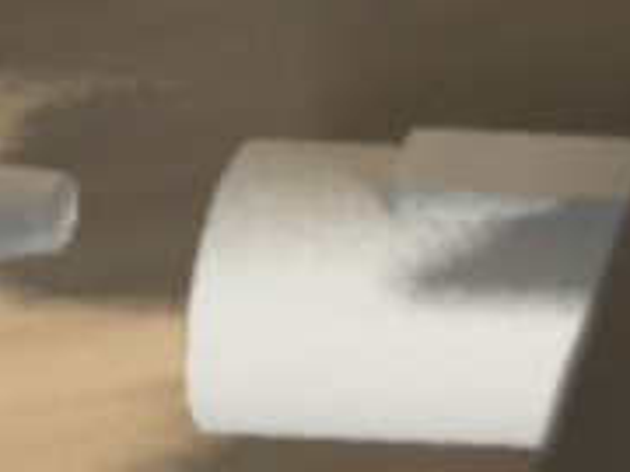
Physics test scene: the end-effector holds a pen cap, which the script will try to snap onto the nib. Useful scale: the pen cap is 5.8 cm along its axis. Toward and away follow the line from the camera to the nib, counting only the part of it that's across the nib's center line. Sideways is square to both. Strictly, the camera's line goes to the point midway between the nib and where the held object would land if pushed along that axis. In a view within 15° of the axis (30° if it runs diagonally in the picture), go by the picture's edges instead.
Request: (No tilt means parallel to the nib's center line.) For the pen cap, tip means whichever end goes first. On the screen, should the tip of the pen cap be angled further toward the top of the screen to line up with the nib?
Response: No
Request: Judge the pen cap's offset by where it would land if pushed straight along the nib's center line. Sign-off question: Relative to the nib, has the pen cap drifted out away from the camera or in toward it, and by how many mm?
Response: Out away from the camera, 9.9 mm
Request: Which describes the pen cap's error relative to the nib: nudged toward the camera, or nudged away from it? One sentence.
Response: It's nudged away from the camera.
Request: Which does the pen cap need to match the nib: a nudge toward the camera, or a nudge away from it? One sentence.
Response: It needs a nudge toward the camera.
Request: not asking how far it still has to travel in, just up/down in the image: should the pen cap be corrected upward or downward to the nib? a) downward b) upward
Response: b
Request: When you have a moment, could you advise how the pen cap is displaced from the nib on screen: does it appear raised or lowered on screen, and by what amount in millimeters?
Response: Lowered, 4.3 mm
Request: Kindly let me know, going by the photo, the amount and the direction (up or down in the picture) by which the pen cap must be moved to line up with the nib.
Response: Up, 4.3 mm
